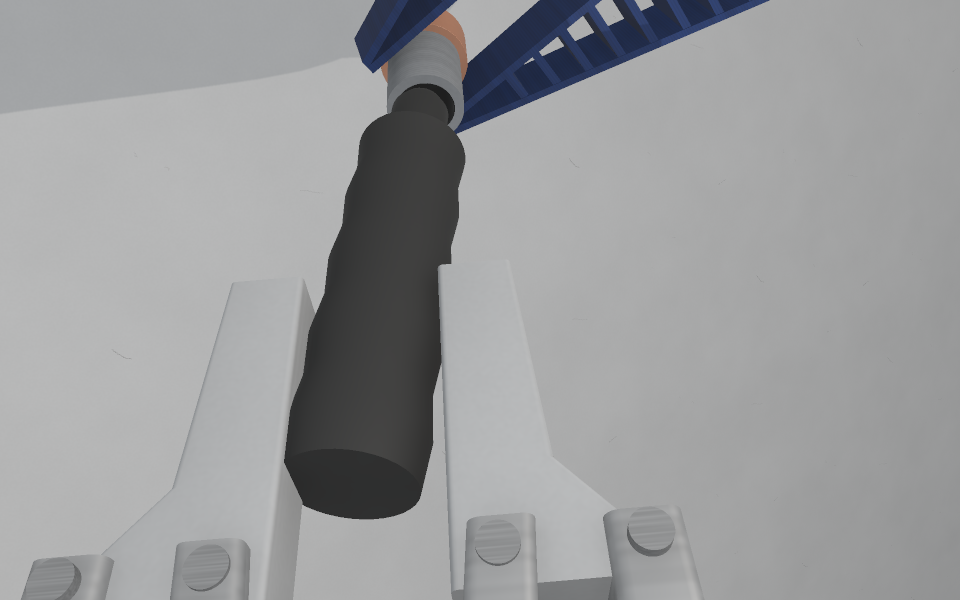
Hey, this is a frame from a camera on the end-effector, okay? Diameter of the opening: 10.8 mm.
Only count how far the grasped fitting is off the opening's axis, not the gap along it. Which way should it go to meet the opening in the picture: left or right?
Right
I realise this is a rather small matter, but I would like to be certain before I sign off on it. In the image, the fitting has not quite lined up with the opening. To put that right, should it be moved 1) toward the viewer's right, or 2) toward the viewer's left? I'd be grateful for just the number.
1
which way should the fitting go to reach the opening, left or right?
right
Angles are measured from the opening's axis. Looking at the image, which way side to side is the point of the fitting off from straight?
Right
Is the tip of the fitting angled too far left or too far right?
Too far right
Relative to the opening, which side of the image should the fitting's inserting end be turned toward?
Left
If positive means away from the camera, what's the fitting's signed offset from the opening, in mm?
-2.6 mm
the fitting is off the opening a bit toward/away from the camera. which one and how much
toward, 2.6 mm
